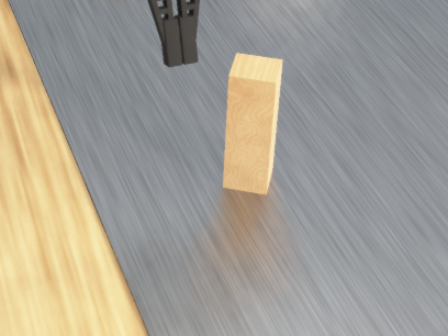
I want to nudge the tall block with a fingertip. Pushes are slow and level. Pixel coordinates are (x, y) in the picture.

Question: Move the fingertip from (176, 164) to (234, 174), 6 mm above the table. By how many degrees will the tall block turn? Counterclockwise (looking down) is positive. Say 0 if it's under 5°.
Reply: 12
